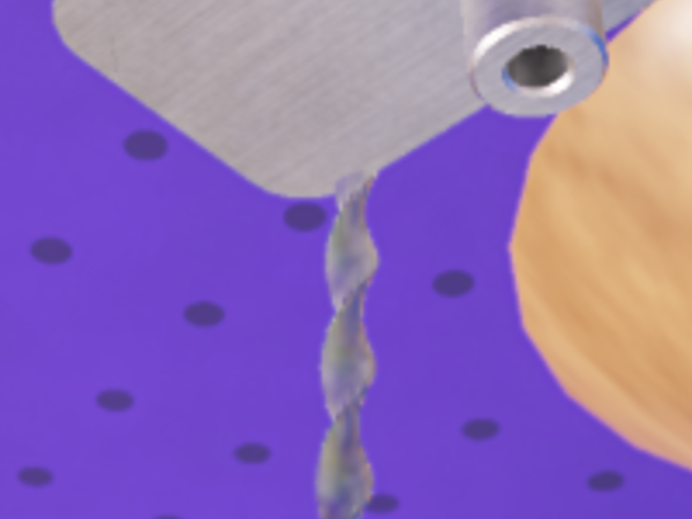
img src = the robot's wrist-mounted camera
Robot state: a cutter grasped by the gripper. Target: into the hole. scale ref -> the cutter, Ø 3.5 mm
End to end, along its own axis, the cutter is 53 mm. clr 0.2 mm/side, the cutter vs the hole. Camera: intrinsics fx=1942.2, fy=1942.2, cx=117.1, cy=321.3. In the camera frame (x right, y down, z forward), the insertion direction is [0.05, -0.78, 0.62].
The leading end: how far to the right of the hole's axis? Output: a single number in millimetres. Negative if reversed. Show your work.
Leading end at [354, 180], hole at [538, 71]
Gap along the axis ≈ 2.1 mm
Pushed straight in, it lands at [353, 158]
Its miss has a component of 191.2 px to the left
Scale that way ≈ 15.0 px/mm
Offset = 191.2 / 15.0 = 12.7 mm
So: -12.7
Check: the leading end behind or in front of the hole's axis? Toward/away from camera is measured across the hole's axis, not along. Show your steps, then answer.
Leading end at [354, 180], hole at [538, 71]
Gap along the axis ≈ 2.1 mm
Pushed straight in, it lands at [353, 158]
Its miss has a component of 68.2 px away from the viewer
Scale that way ≈ 10.37 px/mm
Offset = 68.2 / 10.37 = 6.6 mm
So: Behind
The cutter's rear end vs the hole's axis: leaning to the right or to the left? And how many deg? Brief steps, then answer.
Leading end at [354, 180]
20 mm back along its center line: [346, 416]
If it were straight, that would be at [364, 416]
The difference has a component of 17.7 px to the left
At about 16.08 px/mm, that's 17.7 / 16.08 = 1.1 mm
Its rear end leans asin(1.1 / 20) = 3° that way, so its leading end points to the right
So: 3° left
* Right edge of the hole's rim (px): [569, 68]
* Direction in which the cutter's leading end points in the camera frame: [0.10, -0.78, 0.62]
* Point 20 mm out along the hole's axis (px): [568, 307]
